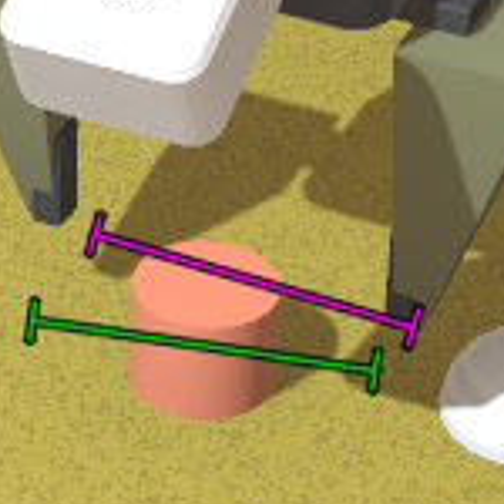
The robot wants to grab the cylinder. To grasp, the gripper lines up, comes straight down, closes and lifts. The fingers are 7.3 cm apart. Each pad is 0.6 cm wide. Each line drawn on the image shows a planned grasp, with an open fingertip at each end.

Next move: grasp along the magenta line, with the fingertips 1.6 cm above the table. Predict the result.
A finger catches its edge, and pushes it aside.
